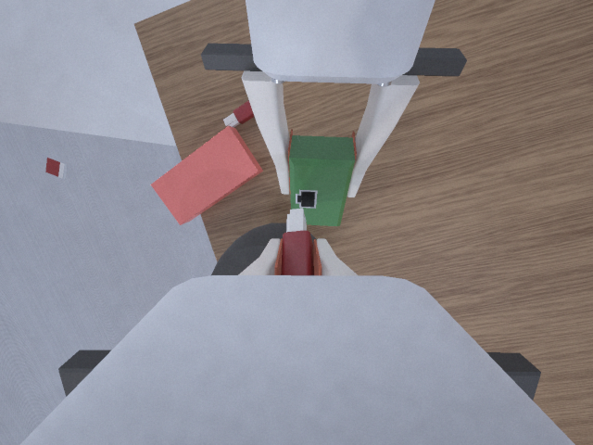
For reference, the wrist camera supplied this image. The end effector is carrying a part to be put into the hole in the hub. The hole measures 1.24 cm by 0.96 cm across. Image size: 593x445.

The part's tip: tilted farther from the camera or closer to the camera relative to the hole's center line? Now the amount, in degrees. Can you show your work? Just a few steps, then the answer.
If it were straight, the part would be seen about 52° from end-on
It's seen about 50° from end-on
Its tail end leans 52 - 50 = 2° closer to the camera, so its tip points farther from the camera
Answer: 2 degrees farther
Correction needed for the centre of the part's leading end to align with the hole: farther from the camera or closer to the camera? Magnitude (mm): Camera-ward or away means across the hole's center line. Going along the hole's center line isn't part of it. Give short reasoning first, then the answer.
Tip at (298, 215), hole at (307, 199)
Gap along the axis ≈ 11.3 mm
Pushed straight in, it lands at (299, 199)
Its miss has a component of 0.8 px farther from the camera
Scale that way ≈ 1.23 px/mm
Offset = 0.8 / 1.23 = 0.7 mm
Answer: 0.7 mm closer
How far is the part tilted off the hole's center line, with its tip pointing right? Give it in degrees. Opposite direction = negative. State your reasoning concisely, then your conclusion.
Tip at (298, 215)
30 mm back along its center line: (298, 267)
If it were straight, that would be at (293, 267)
The difference has a component of 4.4 px right
At about 2.22 px/mm, that's 4.4 / 2.22 = 2.0 mm
Its tail end leans asin(2.0 / 30) = 4° that way, so its tip points left
Answer: -4
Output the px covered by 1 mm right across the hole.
1.8
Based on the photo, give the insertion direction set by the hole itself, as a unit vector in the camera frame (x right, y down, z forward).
[0.07, -0.80, 0.60]
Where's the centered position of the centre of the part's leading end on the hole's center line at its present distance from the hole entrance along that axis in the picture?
(306, 215)
